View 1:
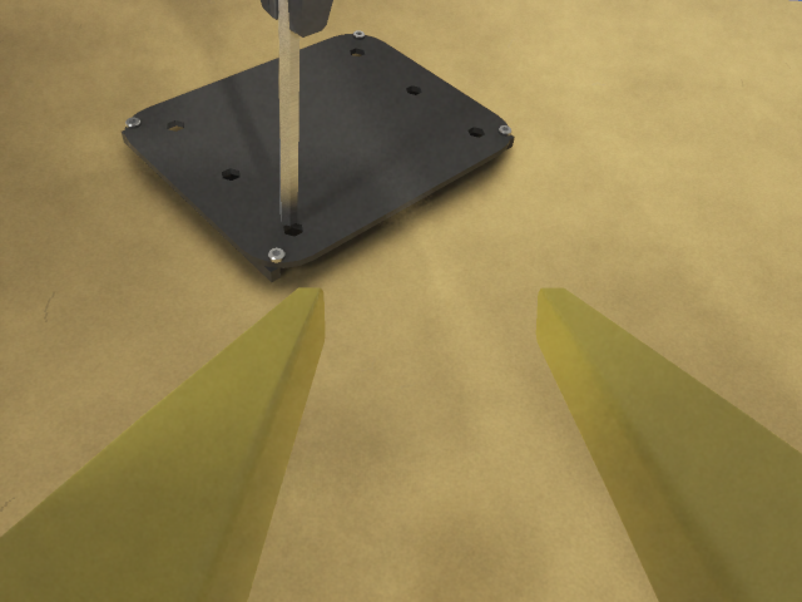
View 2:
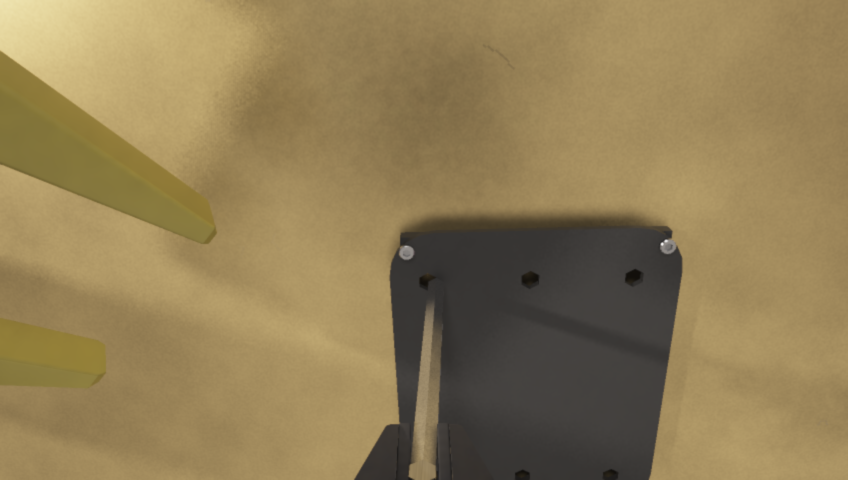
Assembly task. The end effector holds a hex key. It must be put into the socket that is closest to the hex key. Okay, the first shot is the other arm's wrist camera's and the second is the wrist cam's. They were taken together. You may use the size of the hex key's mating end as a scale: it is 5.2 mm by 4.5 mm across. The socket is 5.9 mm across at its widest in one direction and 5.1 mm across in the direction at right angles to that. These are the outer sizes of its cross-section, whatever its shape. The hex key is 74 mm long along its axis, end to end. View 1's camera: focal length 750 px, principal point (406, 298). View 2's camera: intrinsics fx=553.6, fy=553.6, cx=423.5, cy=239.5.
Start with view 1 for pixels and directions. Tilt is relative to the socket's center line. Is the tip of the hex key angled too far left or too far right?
Too far left

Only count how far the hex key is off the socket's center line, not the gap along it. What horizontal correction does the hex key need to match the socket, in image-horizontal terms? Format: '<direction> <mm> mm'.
right 1.1 mm

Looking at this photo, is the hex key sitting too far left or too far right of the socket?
It's sitting too far left.

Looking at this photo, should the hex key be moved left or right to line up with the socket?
It should be moved right.

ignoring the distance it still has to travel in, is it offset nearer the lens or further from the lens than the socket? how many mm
further from the lens, 2.3 mm
